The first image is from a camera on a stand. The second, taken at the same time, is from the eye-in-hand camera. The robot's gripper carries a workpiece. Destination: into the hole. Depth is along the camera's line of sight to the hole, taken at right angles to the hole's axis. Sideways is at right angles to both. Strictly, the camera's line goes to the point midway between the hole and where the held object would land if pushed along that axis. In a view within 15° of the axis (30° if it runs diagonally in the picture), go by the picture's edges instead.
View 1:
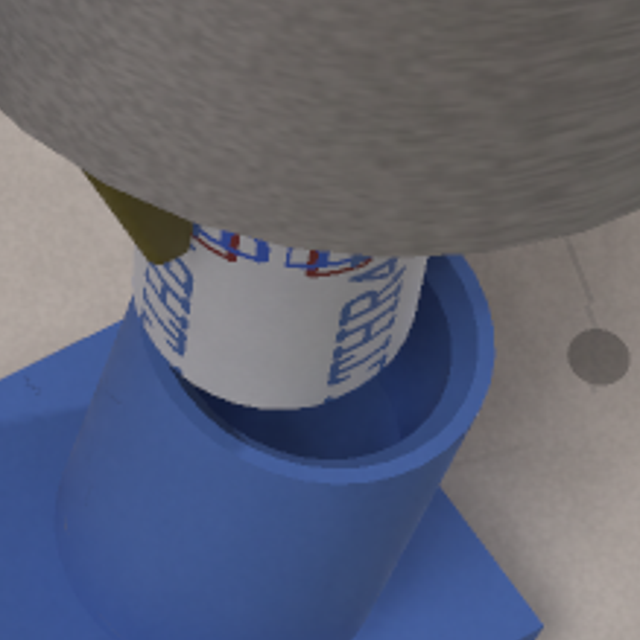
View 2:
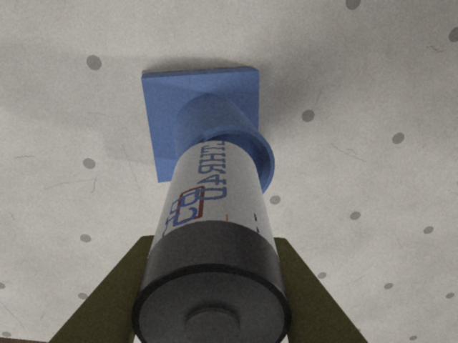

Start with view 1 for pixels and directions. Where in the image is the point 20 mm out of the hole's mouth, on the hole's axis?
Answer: x=369, y=211

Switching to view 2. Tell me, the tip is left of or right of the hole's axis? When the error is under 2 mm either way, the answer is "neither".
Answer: Left

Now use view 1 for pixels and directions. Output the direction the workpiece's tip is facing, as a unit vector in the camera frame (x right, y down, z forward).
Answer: [-0.02, 0.46, 0.89]

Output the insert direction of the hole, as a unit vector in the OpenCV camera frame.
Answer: [-0.17, 0.52, 0.84]

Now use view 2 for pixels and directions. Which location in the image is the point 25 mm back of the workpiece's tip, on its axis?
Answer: x=214, y=228

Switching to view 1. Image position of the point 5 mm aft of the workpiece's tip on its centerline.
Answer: x=278, y=257

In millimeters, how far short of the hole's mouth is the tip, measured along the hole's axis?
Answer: 8.0 mm

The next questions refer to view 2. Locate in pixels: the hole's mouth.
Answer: x=228, y=172

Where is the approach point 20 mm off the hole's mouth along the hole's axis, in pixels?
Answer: x=241, y=204

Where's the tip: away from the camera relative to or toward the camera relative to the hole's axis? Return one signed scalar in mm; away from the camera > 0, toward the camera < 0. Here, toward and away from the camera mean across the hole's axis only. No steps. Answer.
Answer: -3.9

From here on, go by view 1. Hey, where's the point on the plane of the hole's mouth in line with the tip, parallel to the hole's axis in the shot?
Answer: x=255, y=325

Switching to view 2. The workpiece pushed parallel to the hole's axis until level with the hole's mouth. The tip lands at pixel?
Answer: x=212, y=167

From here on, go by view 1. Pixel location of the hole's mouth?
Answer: x=317, y=323

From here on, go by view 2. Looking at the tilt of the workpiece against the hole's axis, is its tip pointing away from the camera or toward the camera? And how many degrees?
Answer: 4° away

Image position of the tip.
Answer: x=215, y=178

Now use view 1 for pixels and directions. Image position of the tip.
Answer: x=274, y=281

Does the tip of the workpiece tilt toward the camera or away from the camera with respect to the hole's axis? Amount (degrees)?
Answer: 8° away

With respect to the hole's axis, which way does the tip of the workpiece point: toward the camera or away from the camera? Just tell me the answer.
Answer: Away
